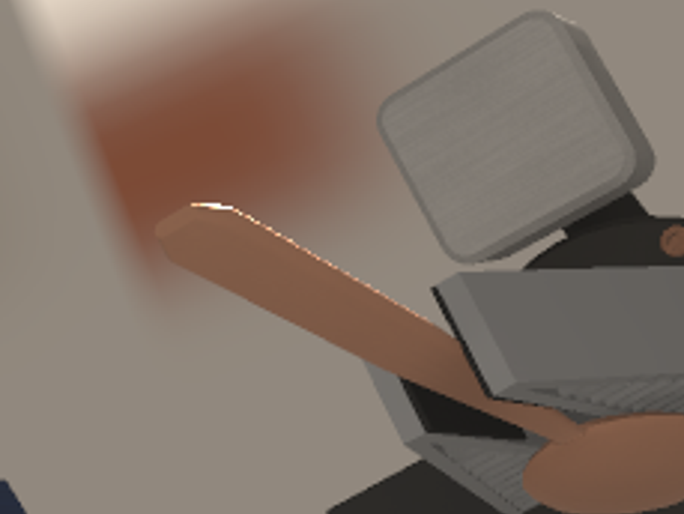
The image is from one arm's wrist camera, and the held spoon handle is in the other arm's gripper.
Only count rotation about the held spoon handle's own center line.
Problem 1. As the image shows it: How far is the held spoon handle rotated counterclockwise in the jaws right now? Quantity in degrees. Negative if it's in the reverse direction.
-4
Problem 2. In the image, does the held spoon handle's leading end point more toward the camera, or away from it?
toward
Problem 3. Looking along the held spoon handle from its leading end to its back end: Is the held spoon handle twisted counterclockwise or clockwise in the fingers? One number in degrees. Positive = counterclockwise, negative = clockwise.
-4
